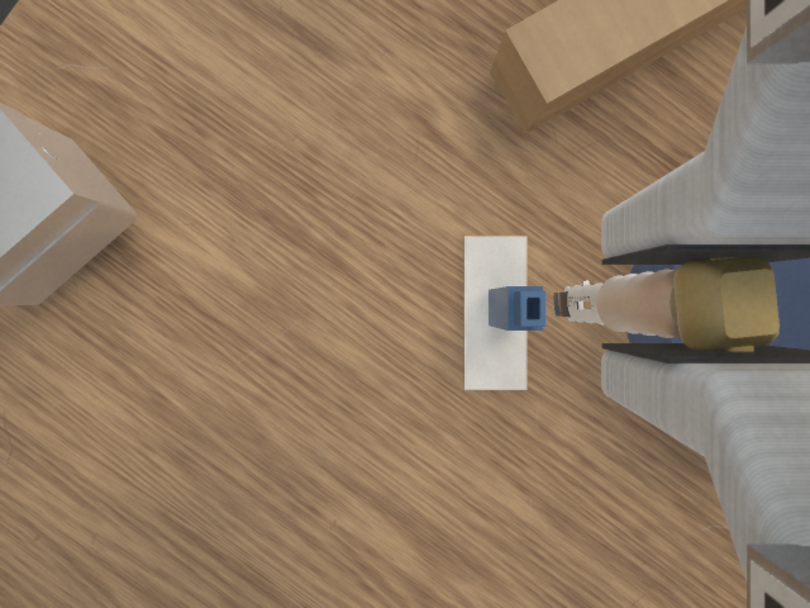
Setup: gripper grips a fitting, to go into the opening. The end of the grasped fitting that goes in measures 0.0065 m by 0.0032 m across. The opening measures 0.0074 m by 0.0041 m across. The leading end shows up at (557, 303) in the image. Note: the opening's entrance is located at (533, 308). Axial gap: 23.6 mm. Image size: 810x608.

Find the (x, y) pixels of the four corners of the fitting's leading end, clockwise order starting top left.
(553, 296), (560, 296), (562, 310), (554, 311)
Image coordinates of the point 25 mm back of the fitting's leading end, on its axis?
(594, 303)
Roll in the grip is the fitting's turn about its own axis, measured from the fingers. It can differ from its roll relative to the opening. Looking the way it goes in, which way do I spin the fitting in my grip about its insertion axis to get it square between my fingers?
Clockwise
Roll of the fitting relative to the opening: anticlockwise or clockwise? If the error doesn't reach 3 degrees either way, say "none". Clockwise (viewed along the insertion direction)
Anticlockwise
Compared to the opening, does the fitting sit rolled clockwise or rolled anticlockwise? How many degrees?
Anticlockwise, 5.9 degrees
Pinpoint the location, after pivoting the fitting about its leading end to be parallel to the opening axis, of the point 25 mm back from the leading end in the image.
(594, 303)
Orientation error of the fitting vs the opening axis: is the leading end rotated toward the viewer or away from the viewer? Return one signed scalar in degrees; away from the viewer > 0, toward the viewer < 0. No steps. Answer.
0.0
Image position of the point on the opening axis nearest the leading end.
(557, 309)
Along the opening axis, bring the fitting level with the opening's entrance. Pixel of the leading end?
(533, 303)
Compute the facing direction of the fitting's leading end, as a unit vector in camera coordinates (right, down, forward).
[0.00, 0.00, 1.00]
